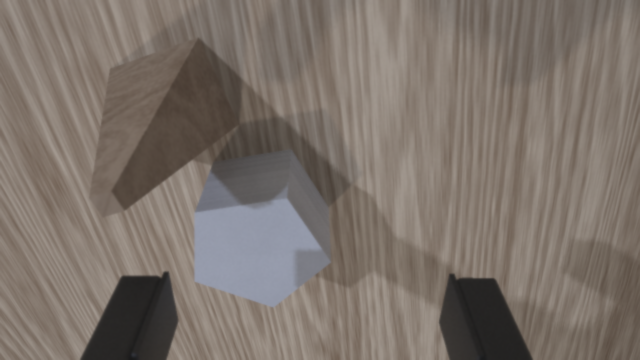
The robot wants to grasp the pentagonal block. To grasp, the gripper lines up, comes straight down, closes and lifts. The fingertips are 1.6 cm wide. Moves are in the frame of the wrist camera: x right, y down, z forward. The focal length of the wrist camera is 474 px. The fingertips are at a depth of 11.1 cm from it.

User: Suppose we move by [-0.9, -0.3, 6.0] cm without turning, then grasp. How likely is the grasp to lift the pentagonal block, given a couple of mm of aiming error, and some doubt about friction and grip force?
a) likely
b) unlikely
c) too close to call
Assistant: c
